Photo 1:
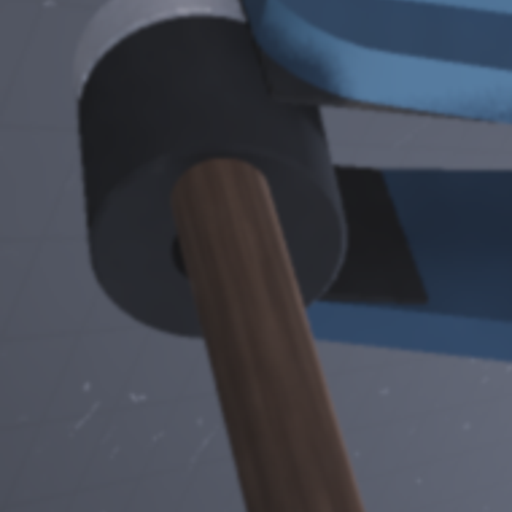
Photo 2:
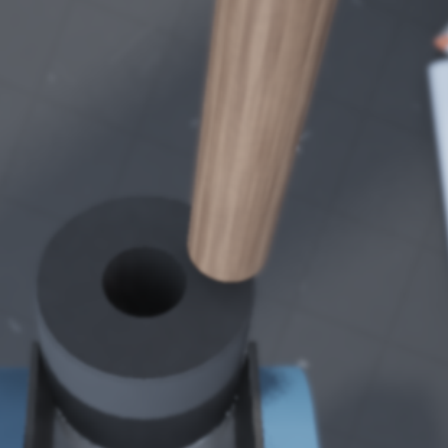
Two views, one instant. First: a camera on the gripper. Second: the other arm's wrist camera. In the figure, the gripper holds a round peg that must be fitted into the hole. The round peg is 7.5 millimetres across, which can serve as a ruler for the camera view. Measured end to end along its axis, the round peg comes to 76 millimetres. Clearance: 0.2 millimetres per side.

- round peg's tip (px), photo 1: (219, 197)
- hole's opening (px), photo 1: (220, 250)
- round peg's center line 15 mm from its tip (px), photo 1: (257, 335)
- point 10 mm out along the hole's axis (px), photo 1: (234, 337)
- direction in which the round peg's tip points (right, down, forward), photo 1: [-0.26, -0.78, 0.57]
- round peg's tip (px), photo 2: (228, 245)
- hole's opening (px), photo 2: (144, 281)
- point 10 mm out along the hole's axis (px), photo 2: (144, 217)
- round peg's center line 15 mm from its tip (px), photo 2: (247, 146)
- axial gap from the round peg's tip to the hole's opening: 3.0 mm
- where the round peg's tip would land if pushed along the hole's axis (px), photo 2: (226, 263)
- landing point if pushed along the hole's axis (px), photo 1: (215, 172)
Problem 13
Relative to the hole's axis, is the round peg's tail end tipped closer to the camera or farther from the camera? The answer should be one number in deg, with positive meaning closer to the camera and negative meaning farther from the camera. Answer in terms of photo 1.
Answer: 0
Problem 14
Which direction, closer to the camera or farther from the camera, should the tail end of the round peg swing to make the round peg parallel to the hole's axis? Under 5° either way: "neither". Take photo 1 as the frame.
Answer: neither
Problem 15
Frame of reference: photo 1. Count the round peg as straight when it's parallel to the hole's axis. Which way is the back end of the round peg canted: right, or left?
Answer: It's canted right.
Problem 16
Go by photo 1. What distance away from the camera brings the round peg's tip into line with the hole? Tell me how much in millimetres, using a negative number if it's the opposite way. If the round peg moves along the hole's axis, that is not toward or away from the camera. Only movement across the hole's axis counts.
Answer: +8.0
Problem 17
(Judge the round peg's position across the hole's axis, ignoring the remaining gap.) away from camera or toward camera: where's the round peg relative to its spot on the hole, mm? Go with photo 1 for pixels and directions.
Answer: toward camera, 8.0 mm
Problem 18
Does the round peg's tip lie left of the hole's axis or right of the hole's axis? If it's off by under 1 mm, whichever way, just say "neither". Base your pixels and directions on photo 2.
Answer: right
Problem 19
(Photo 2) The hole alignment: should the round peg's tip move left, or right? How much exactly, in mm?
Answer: 7.5 mm left
